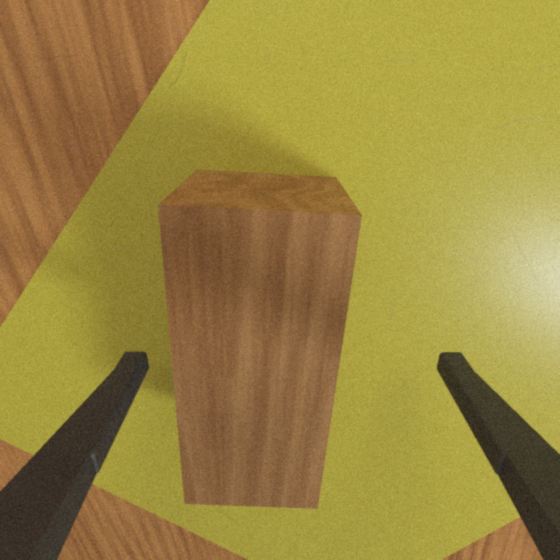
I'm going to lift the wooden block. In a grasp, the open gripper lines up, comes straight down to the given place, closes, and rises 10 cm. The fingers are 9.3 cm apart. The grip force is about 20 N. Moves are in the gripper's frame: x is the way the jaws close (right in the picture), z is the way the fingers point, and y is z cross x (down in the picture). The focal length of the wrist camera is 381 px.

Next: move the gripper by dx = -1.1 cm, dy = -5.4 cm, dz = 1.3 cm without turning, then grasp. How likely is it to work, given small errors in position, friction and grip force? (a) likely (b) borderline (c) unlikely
b
